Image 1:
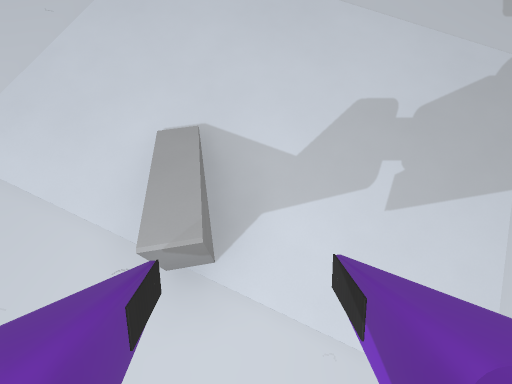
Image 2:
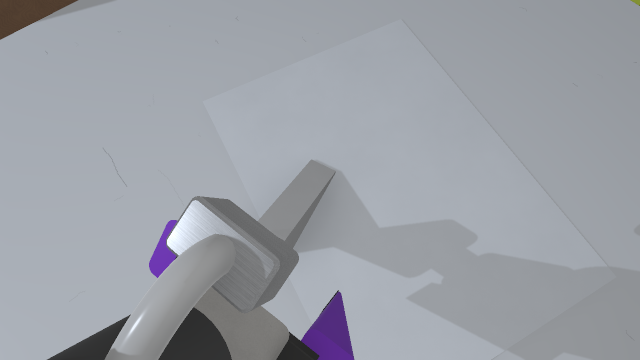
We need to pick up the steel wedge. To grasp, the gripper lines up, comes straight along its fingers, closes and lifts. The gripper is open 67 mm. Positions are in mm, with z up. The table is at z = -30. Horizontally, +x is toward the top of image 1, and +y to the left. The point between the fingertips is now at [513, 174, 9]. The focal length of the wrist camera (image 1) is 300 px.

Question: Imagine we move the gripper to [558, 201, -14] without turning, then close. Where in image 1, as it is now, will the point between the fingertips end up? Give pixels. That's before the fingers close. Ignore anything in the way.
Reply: [196, 190]

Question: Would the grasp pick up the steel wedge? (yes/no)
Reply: yes

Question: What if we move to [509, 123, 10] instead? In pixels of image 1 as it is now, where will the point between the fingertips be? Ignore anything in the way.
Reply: [380, 284]
